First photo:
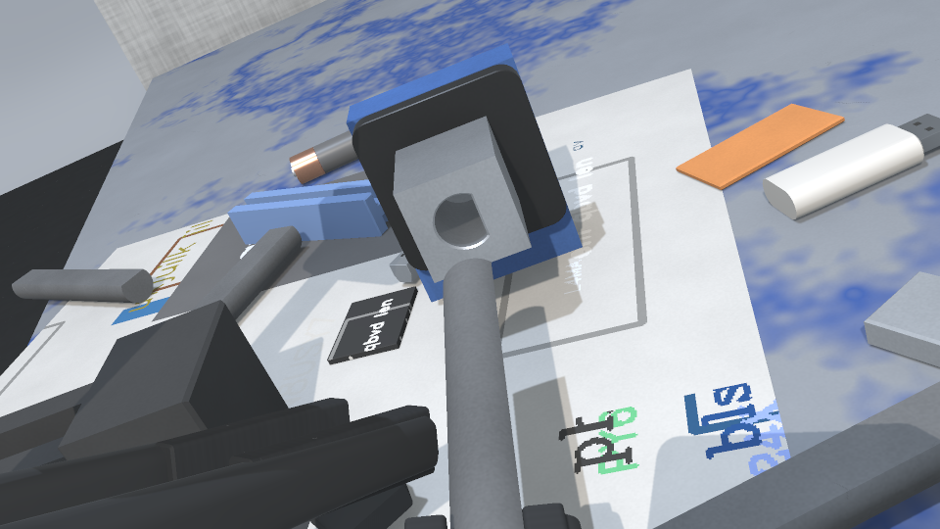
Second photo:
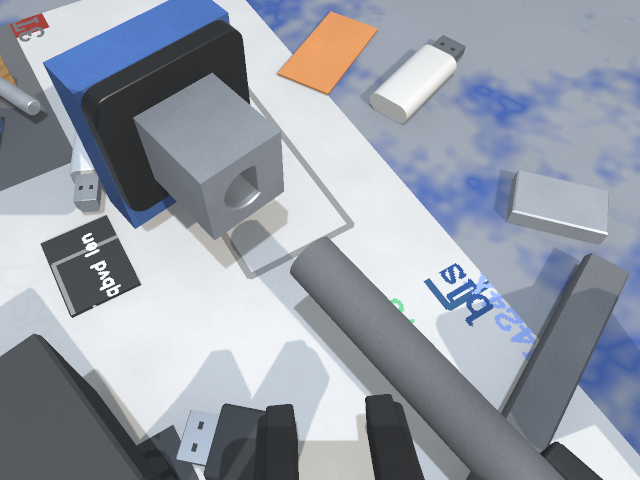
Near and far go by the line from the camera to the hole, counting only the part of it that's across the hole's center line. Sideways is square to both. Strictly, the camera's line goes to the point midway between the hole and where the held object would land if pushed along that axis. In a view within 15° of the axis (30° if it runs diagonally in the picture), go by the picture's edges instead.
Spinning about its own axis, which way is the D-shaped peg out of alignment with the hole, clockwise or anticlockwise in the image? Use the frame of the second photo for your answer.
It's out clockwise.
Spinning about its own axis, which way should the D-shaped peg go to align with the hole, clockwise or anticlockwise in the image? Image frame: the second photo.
It should go anticlockwise.
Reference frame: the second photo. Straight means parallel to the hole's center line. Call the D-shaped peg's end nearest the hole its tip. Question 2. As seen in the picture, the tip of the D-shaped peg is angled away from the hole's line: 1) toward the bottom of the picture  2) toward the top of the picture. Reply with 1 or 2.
2
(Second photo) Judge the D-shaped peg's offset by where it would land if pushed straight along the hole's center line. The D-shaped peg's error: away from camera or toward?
Away from the camera.
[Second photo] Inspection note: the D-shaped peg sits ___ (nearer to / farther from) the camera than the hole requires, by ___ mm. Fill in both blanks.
Farther from, 3.4 mm
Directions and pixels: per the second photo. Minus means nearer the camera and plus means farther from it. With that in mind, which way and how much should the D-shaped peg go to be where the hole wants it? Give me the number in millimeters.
-3.4 mm
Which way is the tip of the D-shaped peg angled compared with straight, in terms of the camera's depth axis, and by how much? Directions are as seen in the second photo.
Toward the camera, 2°
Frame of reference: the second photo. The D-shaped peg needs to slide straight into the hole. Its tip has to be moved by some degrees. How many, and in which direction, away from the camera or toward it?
2 degrees, away from the camera.
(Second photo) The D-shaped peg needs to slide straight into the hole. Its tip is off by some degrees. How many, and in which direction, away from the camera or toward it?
2 degrees, toward the camera.
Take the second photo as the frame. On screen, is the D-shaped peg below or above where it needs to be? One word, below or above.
below
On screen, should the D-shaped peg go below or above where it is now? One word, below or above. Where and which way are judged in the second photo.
above
